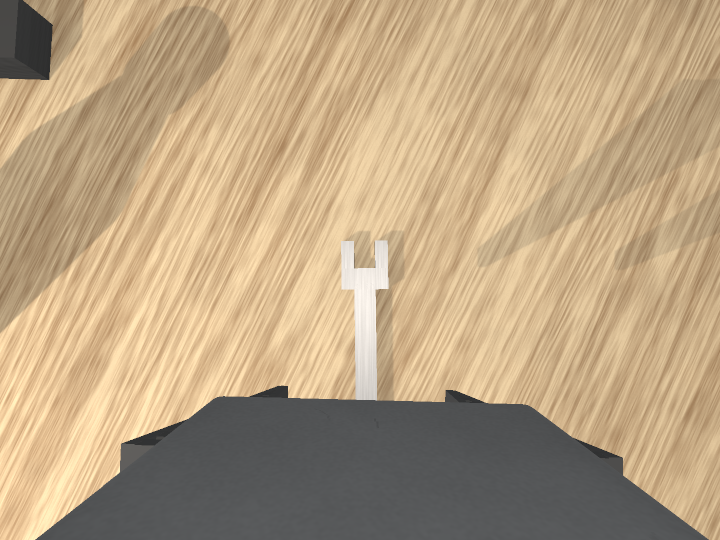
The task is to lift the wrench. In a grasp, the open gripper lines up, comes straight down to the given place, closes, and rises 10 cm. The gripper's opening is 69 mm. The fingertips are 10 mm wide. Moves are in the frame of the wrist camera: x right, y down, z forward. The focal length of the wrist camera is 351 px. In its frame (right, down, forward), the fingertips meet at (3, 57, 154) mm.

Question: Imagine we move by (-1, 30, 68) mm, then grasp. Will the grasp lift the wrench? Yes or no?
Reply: Yes
